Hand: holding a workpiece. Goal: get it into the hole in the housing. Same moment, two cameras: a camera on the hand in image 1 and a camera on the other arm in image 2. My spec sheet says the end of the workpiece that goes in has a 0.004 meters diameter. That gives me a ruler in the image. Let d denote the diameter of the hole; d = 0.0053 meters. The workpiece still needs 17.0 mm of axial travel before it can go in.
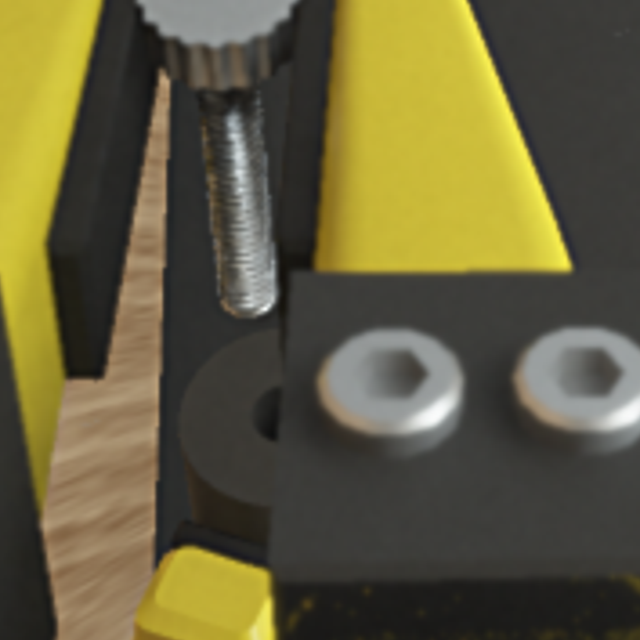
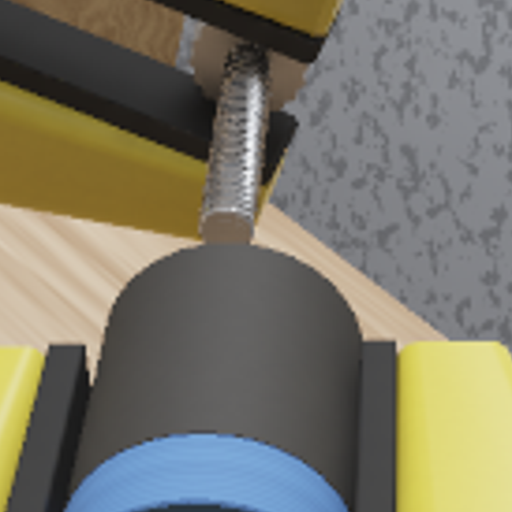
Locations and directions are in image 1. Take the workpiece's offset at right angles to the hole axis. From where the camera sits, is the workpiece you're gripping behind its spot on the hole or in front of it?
In front
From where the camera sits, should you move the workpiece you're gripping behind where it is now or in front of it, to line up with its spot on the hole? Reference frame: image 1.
Behind
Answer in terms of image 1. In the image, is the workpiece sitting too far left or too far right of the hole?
Left
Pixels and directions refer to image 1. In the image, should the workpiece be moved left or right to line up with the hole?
Right
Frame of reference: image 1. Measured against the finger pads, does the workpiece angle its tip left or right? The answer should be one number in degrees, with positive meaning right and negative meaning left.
0
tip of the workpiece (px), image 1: (248, 296)
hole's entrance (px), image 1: (285, 413)
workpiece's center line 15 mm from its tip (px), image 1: (235, 159)
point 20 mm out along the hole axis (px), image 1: (272, 255)
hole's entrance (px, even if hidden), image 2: (235, 351)
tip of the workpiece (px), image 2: (225, 232)
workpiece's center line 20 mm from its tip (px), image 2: (244, 102)
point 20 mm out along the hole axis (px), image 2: (254, 197)
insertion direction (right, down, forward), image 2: [0.08, 0.58, -0.81]
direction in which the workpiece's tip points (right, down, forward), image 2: [0.09, 0.58, -0.81]
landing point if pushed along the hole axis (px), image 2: (206, 367)
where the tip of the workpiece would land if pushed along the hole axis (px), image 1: (261, 428)
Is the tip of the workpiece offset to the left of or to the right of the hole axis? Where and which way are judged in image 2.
left
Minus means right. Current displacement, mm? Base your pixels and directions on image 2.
1.6 mm
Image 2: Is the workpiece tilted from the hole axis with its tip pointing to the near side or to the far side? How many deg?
0°
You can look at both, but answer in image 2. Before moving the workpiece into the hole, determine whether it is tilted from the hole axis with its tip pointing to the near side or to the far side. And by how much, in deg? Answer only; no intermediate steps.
0°
